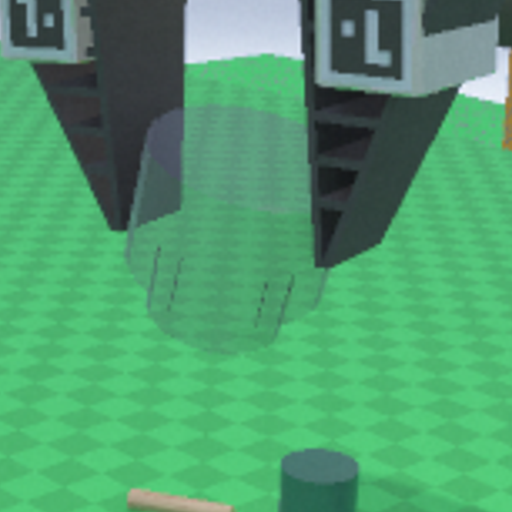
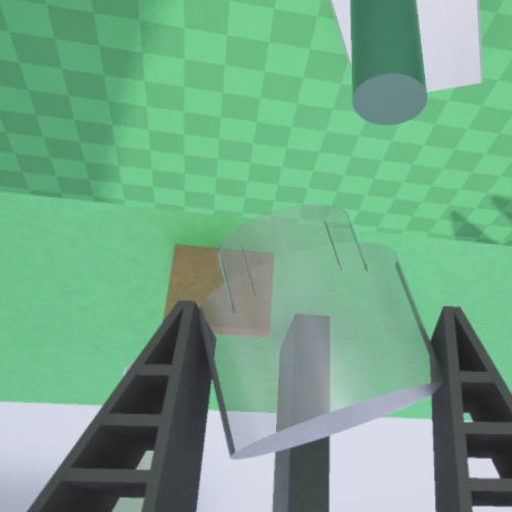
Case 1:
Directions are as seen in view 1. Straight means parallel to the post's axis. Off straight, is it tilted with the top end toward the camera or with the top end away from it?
Top toward

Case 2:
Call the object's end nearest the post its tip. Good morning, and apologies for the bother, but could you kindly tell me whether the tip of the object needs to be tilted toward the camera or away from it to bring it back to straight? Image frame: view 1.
Toward

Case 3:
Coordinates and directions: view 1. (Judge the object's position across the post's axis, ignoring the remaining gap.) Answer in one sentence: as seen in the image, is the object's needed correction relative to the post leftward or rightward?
Its needed correction is rightward.

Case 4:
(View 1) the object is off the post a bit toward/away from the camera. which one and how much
away, 5.0 mm

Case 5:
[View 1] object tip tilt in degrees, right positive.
-11
